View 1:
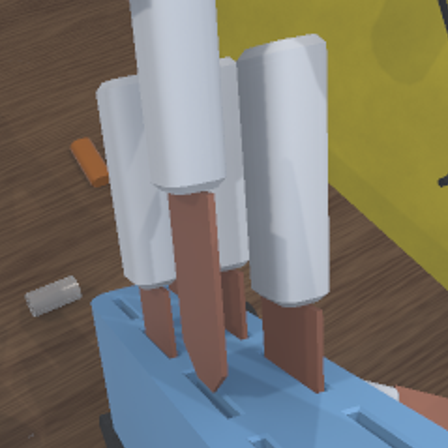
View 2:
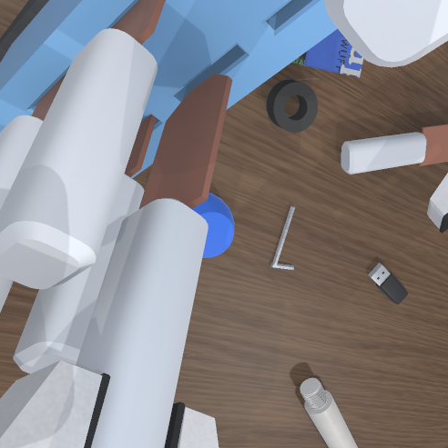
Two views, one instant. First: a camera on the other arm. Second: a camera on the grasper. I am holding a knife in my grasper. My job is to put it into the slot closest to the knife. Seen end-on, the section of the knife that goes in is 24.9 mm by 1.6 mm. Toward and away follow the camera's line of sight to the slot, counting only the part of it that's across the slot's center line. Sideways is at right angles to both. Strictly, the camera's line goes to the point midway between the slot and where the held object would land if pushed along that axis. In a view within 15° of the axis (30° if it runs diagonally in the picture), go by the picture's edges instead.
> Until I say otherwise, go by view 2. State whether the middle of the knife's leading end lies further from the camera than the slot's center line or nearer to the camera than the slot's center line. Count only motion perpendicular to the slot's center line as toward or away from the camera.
further
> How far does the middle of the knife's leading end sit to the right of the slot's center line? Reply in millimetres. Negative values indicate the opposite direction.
-0.9
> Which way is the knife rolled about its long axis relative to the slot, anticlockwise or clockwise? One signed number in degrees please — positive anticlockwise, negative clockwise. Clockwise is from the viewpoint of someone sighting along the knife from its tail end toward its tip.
-1
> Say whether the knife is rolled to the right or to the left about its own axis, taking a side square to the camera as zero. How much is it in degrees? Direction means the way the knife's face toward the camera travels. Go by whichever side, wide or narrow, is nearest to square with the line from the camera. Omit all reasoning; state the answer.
right, 30 deg
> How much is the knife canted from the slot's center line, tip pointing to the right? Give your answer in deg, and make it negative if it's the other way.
1
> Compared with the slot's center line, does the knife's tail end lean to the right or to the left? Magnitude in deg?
left, 1 deg
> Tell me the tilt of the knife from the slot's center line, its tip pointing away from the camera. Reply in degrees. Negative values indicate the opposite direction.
0
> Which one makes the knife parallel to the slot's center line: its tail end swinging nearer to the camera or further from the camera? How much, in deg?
0 deg
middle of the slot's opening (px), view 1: (210, 390)
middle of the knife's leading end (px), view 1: (206, 384)
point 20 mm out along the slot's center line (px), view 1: (203, 318)
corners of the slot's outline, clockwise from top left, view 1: (184, 371), (195, 368), (241, 412), (229, 416)
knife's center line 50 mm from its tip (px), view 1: (188, 188)
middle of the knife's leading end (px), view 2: (202, 83)
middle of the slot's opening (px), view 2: (207, 77)
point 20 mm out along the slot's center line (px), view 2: (196, 124)
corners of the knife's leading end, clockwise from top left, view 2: (189, 91), (213, 73), (215, 75), (191, 93)
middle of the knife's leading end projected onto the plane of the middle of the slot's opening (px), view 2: (203, 81)
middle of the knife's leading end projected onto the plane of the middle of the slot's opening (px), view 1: (206, 387)
